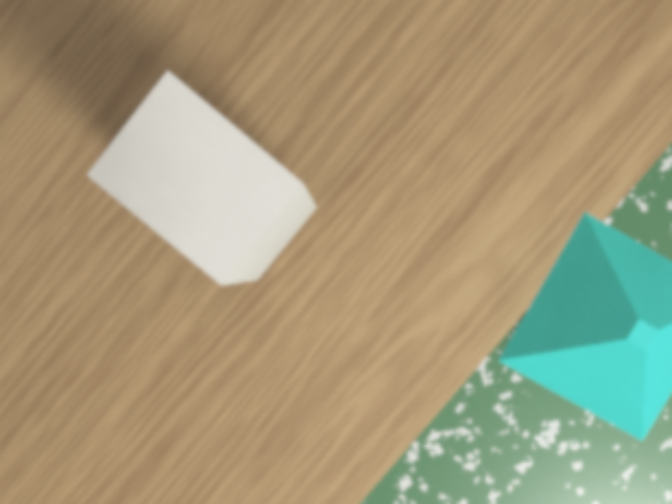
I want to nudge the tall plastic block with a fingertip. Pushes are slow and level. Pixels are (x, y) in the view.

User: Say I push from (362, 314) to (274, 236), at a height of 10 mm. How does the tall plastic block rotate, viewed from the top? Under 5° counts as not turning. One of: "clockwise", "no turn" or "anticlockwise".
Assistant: no turn
